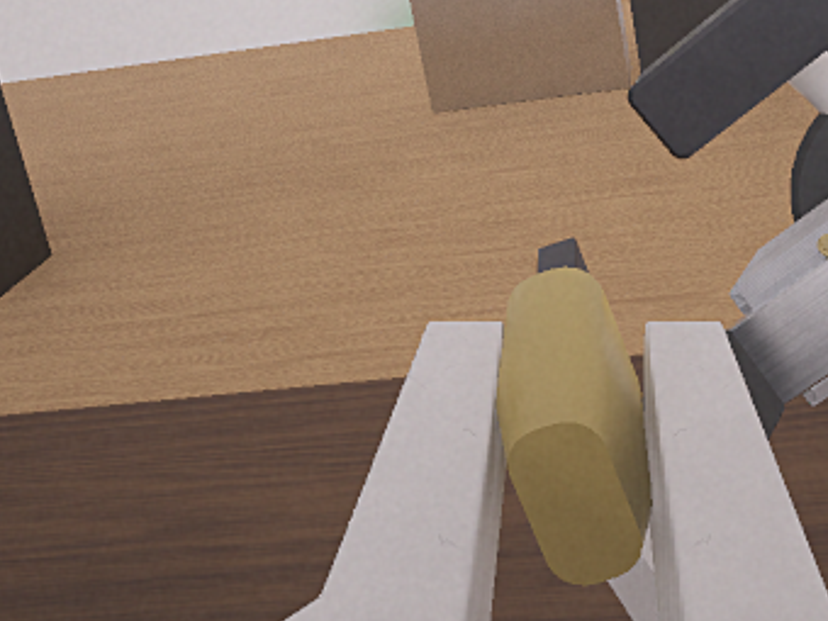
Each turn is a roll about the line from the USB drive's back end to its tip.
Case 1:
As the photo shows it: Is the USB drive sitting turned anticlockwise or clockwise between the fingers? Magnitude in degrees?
20° anticlockwise

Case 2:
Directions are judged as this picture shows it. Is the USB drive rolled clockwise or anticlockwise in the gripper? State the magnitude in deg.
20° anticlockwise

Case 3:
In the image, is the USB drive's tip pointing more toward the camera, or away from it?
away
